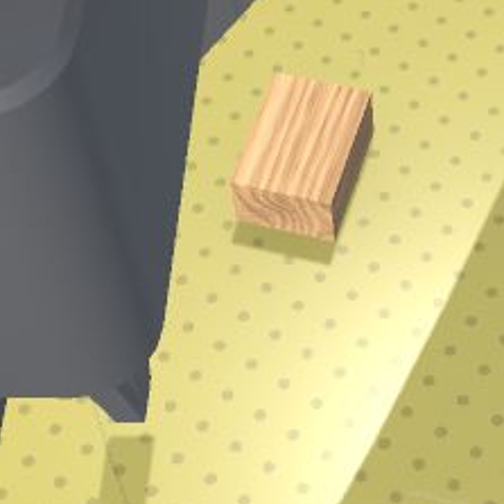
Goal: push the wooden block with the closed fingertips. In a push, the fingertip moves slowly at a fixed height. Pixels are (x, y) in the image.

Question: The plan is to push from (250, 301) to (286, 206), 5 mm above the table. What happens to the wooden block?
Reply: It slides along with almost no turn.
